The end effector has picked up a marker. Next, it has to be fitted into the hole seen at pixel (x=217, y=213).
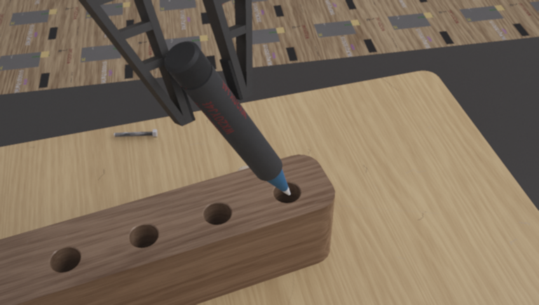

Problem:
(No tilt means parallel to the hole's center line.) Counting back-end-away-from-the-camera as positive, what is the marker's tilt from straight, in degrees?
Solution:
-13 degrees
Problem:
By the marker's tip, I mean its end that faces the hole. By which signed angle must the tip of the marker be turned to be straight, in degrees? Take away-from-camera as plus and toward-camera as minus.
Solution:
-13°
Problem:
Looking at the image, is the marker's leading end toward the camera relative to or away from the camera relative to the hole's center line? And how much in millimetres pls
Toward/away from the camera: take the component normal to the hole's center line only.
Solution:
toward, 5.0 mm
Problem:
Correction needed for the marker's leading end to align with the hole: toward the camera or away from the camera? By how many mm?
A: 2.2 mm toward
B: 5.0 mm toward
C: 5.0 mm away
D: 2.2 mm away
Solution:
C
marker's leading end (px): [289, 194]
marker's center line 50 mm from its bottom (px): [245, 138]
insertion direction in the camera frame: [0.02, 0.70, 0.71]
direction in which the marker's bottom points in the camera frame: [0.35, 0.47, 0.81]
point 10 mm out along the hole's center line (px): [215, 199]
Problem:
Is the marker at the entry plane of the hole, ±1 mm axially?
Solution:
no
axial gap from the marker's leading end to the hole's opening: 16.2 mm
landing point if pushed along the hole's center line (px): [288, 217]
